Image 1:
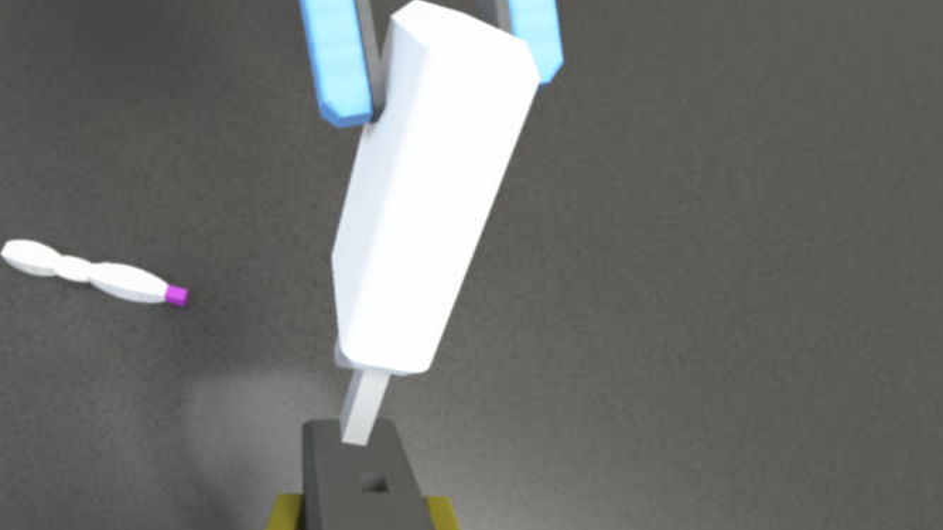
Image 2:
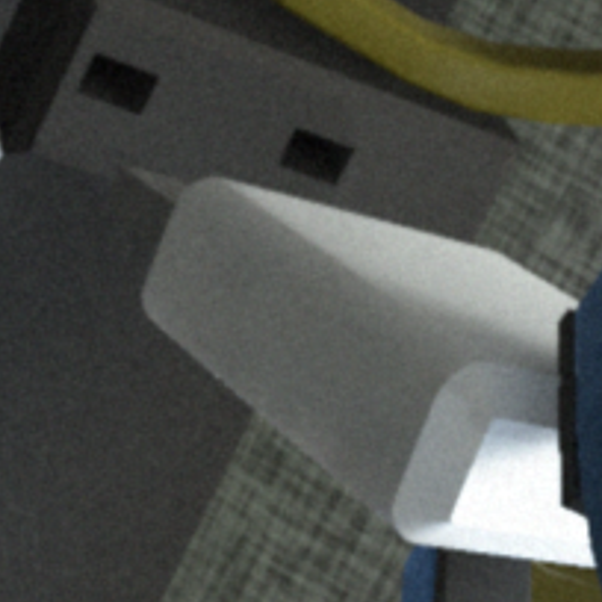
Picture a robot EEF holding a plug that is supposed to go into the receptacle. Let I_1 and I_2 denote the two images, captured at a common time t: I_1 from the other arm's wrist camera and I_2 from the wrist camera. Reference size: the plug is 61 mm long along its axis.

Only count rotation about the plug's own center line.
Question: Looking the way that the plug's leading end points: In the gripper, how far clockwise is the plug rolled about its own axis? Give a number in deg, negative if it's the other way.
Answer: 6
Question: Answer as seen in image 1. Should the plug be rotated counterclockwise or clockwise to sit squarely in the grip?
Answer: Counterclockwise
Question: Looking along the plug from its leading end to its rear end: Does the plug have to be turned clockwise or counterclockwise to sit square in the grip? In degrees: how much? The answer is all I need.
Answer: Clockwise, 6 deg
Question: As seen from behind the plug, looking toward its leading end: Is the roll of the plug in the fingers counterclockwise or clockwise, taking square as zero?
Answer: Clockwise
